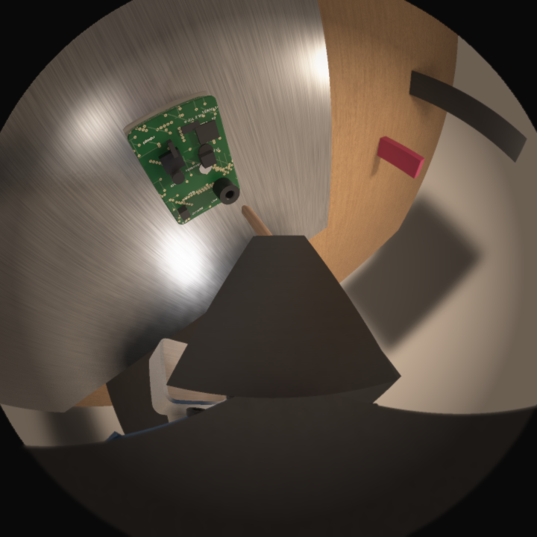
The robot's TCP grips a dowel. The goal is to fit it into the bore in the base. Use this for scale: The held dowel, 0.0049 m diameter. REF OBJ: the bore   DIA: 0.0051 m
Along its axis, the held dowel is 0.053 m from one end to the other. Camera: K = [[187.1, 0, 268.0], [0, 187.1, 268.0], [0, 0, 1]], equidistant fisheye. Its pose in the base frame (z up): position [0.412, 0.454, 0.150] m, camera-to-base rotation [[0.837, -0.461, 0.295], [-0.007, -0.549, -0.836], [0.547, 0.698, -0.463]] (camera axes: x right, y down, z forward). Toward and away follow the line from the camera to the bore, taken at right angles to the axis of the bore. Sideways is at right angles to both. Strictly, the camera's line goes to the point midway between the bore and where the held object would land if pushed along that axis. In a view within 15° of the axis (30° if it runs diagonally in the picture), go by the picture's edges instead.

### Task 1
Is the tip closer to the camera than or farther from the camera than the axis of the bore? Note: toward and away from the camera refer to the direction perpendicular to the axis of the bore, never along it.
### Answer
closer

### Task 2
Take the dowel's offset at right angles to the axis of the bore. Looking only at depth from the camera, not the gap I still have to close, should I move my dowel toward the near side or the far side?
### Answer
Toward the far side.

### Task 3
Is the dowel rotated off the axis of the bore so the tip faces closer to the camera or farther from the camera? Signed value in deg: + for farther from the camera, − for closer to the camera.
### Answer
2

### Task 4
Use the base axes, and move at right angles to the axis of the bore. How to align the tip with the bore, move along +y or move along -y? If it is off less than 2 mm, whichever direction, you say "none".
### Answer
-y

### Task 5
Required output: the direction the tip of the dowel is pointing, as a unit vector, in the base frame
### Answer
[0.08, -0.01, -1.00]

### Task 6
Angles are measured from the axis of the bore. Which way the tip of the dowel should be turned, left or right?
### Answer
It should be turned to the left.

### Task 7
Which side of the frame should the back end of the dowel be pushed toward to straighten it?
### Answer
Right

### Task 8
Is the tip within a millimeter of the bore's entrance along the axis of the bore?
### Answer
no

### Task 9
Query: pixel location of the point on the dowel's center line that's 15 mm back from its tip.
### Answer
(257, 225)

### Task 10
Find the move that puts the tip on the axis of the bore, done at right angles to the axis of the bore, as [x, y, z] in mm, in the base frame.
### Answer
[1.9, -5.7, 0.0]

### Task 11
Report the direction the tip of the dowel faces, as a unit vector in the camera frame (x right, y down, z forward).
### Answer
[-0.48, -0.73, 0.49]

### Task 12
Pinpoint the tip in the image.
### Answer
(244, 207)

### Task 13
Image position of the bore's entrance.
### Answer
(230, 195)

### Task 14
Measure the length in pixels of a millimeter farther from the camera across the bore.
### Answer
1.3

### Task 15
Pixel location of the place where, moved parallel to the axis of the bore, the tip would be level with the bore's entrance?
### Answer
(225, 188)

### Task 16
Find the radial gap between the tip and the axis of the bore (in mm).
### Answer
6.0 mm
